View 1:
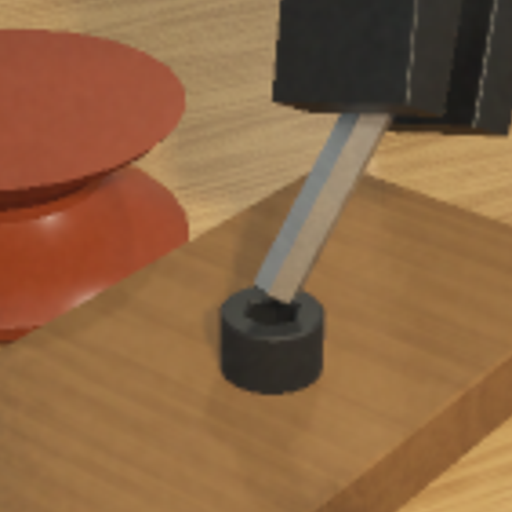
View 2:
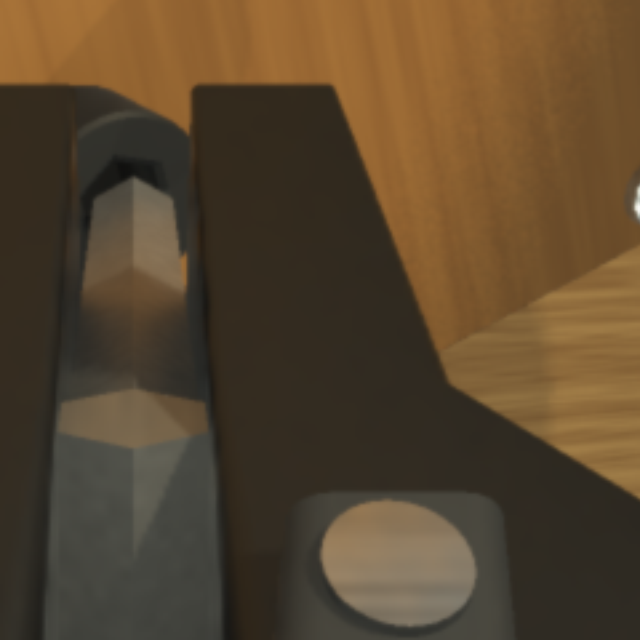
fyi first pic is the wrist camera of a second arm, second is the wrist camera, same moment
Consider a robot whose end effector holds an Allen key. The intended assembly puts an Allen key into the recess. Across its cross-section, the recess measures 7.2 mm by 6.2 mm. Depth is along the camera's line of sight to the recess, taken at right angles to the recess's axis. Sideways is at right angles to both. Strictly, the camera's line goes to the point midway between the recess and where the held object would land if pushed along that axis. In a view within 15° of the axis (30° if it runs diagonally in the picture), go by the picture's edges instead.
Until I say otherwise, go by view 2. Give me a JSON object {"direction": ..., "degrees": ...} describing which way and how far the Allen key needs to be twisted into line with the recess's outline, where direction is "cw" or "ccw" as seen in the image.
{"direction": "ccw", "degrees": 16}
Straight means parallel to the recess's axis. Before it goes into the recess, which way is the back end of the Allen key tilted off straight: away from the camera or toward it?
The back end is tilted 26° toward the camera.
